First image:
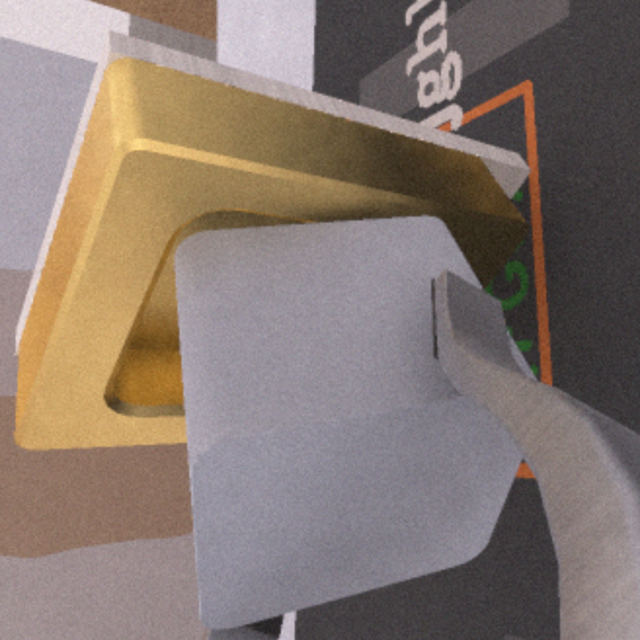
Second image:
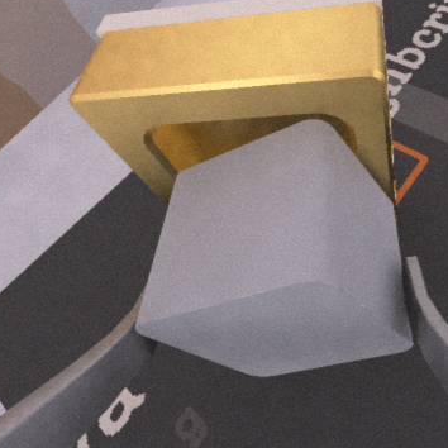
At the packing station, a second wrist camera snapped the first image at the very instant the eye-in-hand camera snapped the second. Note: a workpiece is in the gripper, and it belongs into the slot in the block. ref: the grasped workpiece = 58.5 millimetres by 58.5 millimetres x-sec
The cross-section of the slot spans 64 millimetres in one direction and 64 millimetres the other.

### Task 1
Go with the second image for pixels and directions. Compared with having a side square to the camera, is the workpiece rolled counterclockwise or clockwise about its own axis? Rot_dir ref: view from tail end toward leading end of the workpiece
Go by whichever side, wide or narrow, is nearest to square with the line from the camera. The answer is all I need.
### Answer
counterclockwise
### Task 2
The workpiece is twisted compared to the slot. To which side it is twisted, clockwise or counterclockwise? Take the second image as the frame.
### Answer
Counterclockwise
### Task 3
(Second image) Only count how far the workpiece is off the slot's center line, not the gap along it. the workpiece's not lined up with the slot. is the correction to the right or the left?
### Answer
to the left
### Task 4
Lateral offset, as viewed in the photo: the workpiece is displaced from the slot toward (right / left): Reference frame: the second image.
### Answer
Right
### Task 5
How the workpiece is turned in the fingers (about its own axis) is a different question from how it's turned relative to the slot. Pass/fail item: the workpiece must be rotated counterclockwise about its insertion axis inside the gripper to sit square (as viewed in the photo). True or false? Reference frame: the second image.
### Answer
False
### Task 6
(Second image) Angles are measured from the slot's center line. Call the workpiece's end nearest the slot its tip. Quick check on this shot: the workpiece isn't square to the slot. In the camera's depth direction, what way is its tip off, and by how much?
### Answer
Away from the camera, 6.2°
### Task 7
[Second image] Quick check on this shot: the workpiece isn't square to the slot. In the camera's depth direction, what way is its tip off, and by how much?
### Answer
Away from the camera, 6.2°
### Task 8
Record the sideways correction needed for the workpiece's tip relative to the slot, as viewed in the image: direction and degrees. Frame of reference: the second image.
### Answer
Right, 2.3°
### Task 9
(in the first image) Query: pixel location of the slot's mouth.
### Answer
(282, 330)
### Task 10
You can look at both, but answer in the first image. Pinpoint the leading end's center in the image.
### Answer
(313, 323)
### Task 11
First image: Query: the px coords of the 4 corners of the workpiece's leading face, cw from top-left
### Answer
(172, 231), (451, 213), (412, 386), (185, 424)
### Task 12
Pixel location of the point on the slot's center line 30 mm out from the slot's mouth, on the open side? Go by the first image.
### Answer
(314, 439)
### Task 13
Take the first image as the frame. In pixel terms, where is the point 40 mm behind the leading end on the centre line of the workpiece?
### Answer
(356, 471)
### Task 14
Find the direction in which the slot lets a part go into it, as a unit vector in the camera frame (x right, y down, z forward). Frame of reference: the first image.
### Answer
[-0.37, -0.66, 0.66]
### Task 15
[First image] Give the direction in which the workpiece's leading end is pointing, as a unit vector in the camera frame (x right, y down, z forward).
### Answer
[-0.33, -0.59, 0.74]
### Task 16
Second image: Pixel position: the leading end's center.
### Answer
(290, 194)
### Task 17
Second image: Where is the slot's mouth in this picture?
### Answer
(267, 179)
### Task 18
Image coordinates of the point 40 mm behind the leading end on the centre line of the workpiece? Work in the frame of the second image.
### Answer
(284, 307)
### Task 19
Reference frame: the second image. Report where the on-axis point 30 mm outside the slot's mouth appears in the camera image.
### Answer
(255, 261)
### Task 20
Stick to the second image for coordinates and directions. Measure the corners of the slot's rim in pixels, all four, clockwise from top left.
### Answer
(138, 130), (344, 115), (365, 216), (215, 223)
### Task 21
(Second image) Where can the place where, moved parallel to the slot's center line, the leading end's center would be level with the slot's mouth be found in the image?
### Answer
(291, 183)
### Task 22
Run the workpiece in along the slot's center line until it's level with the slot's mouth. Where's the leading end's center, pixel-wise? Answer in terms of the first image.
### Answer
(308, 308)
